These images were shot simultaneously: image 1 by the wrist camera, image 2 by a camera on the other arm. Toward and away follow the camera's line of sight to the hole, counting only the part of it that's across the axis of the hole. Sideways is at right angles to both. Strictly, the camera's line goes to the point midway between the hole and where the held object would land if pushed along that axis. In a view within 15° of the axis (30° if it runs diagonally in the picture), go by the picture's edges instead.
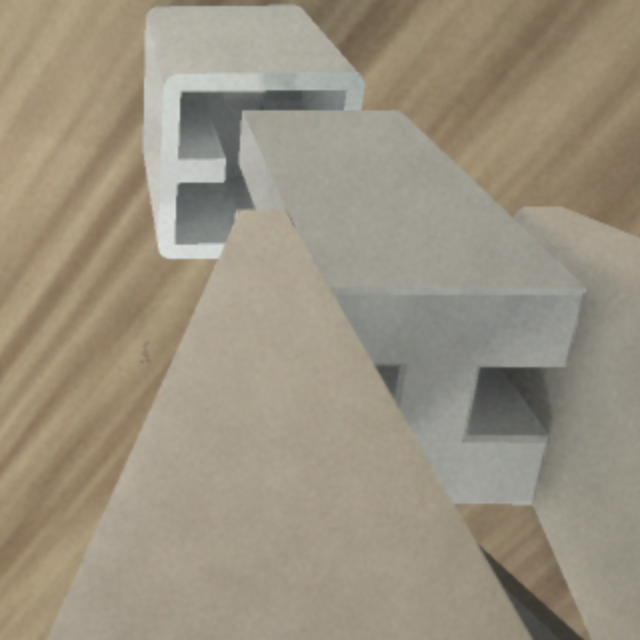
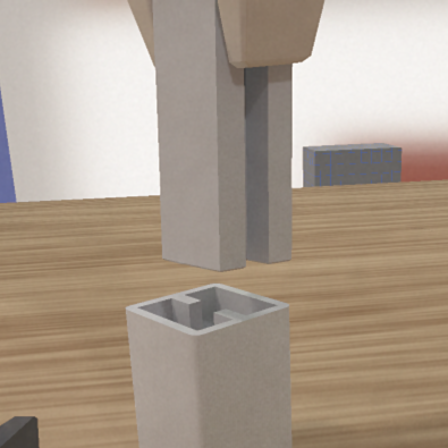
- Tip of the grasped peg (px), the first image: (312, 186)
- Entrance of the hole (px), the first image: (257, 170)
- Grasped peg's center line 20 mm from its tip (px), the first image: (350, 253)
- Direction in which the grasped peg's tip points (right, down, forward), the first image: [0.03, -0.47, 0.88]
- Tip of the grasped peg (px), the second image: (226, 260)
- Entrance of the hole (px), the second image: (207, 306)
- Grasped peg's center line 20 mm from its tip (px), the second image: (224, 145)
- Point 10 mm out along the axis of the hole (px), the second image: (203, 253)
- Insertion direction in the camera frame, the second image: [0.03, 0.95, 0.31]
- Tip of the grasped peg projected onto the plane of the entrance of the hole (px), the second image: (229, 309)
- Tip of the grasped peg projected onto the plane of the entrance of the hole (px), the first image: (296, 156)
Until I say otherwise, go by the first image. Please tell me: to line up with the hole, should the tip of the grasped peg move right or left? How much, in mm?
4.7 mm left
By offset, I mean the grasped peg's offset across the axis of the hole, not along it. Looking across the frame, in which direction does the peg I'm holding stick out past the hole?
To the right.
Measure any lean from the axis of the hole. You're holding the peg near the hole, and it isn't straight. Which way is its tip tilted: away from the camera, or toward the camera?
away
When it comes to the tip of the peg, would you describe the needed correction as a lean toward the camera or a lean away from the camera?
Toward
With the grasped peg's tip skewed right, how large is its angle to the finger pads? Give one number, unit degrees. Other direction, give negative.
2
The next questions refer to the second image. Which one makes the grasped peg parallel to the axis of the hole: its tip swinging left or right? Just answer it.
Right
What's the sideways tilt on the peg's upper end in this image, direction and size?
Right, 2°
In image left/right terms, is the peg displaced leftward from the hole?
No
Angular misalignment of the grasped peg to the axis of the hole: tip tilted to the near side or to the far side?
Near side
